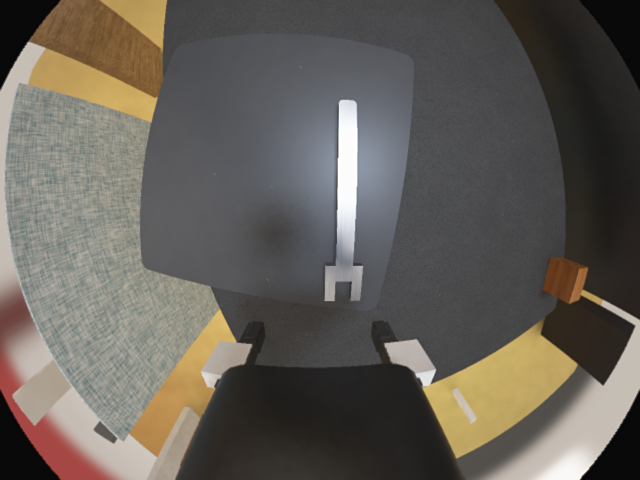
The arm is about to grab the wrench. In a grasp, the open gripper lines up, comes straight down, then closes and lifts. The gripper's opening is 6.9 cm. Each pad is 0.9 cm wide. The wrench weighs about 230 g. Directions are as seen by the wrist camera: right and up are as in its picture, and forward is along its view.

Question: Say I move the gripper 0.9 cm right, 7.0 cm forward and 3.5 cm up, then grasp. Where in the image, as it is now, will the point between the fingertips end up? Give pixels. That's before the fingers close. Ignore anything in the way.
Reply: [328, 264]

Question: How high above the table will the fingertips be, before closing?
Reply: 0.3 cm

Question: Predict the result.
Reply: It's held firmly, and lifts cleanly.
